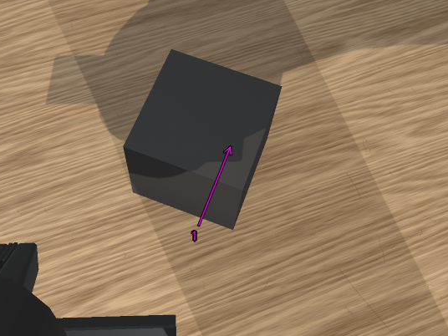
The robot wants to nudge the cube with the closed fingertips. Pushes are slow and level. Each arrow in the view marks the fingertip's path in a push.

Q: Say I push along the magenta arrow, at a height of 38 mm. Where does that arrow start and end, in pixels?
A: From (198, 225) to (230, 147)

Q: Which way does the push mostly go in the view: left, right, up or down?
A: up

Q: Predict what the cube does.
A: It slides, and turns counterclockwise by about 30° (seen from above).
